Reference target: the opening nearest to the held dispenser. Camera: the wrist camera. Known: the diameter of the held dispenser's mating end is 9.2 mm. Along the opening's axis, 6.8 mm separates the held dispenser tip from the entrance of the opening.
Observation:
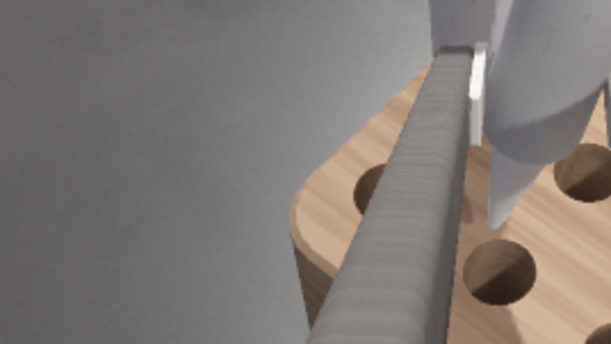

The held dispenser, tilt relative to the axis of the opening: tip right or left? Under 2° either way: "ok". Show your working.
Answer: Tip at (494, 222)
30 mm back along its center line: (538, 100)
If it were straight, that would be at (490, 84)
The difference has a component of 47.1 px right
At about 8.53 px/mm, that's 47.1 / 8.53 = 5.5 mm
Its tail end leans asin(5.5 / 30) = 11° that way, so its tip points left
Final answer: Left

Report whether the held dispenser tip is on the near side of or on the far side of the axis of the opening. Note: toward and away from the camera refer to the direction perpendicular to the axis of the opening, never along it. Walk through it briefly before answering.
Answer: Tip at (494, 222), opening at (499, 271)
Gap along the axis ≈ 6.8 mm
Pushed straight in, it lands at (494, 250)
Its miss has a component of 21.7 px to the far side
Scale that way ≈ 6.7 px/mm
Offset = 21.7 / 6.7 = 3.2 mm
Final answer: Far side

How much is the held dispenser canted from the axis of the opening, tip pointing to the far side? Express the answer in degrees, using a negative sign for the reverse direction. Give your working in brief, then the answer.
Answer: If it were straight, the held dispenser would be seen about 32° from end-on
It's seen about 29° from end-on
Its tail end leans 32 - 29 = 3° to the near side, so its tip points to the far side
Final answer: 3
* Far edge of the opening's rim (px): (498, 239)
